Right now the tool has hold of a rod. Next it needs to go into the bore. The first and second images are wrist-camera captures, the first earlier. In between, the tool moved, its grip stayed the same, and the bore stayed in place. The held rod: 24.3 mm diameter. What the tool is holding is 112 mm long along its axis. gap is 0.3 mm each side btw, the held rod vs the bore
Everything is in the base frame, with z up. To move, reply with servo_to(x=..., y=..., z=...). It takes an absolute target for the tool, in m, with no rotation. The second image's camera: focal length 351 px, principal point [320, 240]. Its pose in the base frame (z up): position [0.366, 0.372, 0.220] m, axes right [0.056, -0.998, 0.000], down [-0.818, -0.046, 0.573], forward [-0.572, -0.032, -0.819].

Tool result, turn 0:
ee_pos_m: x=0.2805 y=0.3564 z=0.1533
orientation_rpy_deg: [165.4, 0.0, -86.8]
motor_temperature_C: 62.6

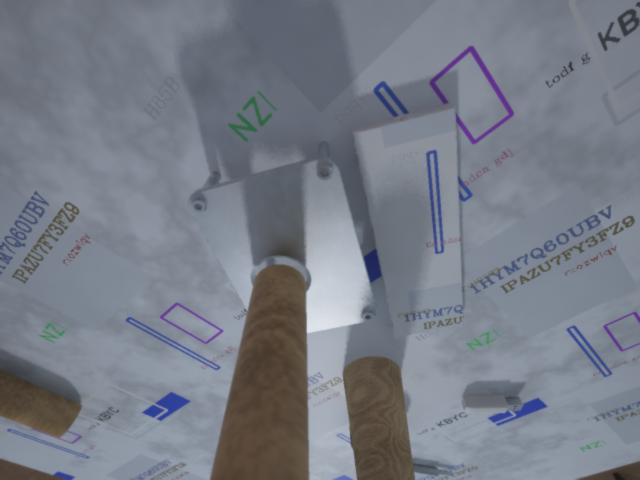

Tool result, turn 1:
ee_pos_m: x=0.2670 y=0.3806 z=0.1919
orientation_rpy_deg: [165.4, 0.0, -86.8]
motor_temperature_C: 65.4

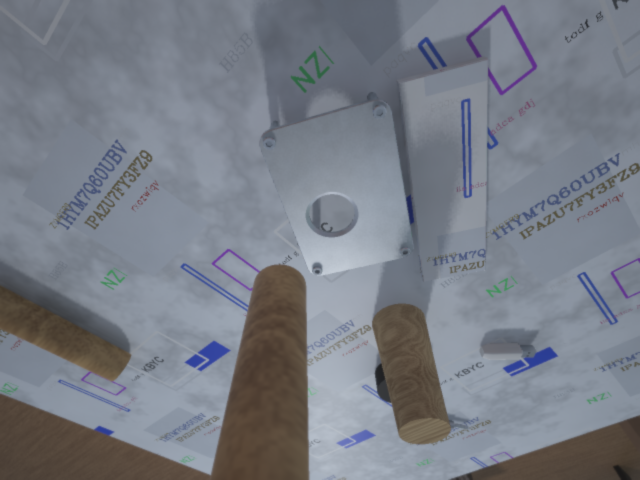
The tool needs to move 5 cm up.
servo_to(x=0.2670, y=0.3806, z=0.2419)
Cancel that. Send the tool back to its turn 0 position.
servo_to(x=0.2805, y=0.3564, z=0.1533)
